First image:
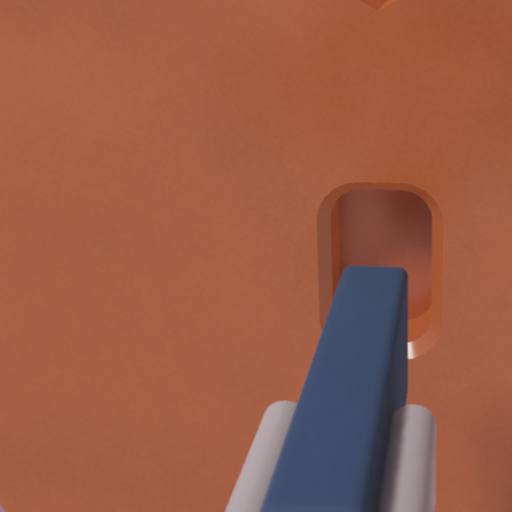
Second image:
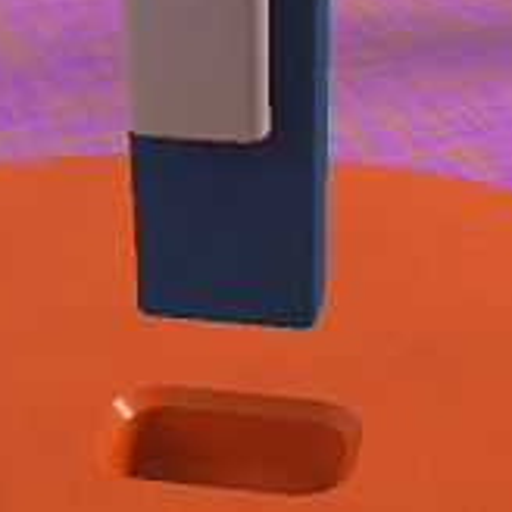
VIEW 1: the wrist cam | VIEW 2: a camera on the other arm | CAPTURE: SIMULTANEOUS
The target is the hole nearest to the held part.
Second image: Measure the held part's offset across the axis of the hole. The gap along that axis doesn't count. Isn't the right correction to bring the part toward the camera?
No

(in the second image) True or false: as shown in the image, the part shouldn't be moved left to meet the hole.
False
